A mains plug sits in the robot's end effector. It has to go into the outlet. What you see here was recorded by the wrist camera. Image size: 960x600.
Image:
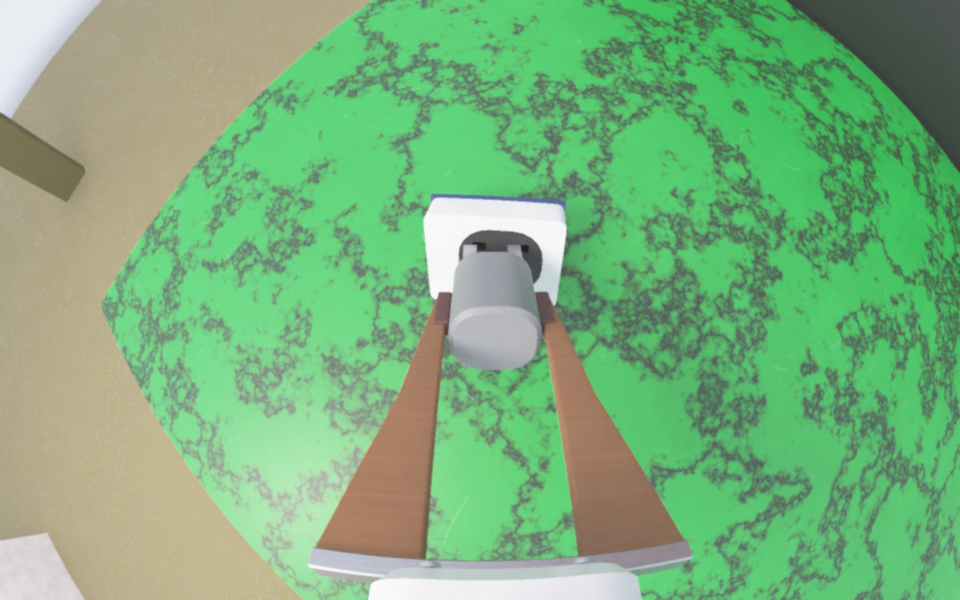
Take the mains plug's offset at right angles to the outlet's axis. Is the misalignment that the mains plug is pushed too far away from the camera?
No
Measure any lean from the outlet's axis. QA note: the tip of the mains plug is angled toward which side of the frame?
Left
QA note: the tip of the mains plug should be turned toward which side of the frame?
Right
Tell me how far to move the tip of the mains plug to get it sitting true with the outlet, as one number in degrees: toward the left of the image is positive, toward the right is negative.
-6°
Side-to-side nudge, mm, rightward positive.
4 mm
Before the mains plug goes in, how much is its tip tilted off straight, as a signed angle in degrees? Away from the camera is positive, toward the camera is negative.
+5°
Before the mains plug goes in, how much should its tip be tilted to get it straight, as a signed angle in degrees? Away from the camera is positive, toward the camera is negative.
-5°
